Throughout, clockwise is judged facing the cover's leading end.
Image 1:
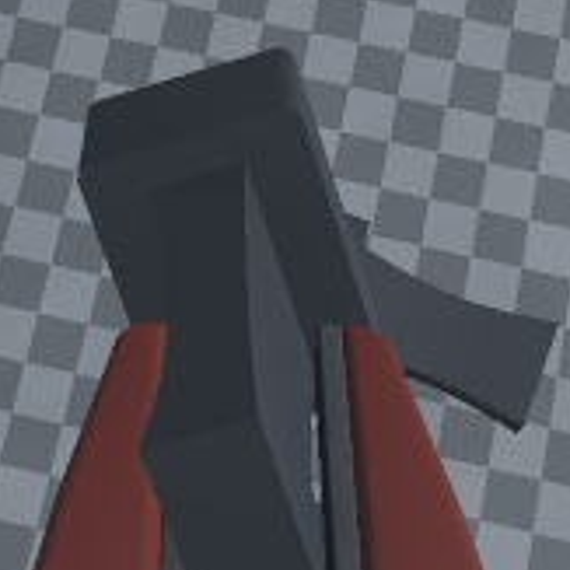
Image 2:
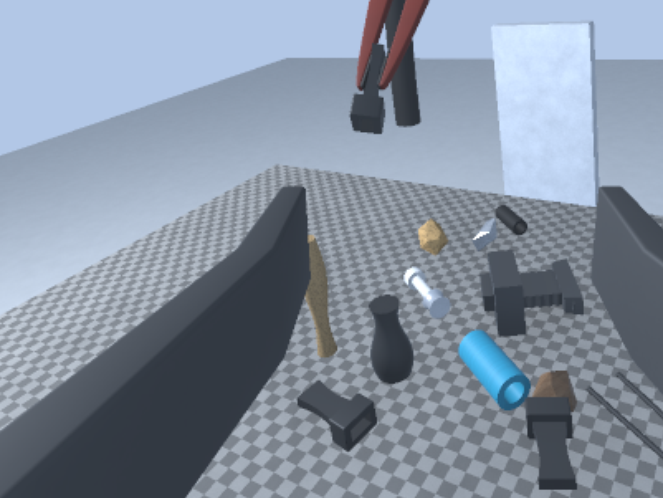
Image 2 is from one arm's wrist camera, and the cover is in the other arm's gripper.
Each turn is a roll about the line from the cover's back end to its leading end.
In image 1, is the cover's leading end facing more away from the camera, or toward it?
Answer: away

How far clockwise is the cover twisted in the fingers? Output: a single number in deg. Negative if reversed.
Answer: +19.1

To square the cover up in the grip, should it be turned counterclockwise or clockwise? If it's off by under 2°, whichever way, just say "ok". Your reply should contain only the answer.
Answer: counterclockwise
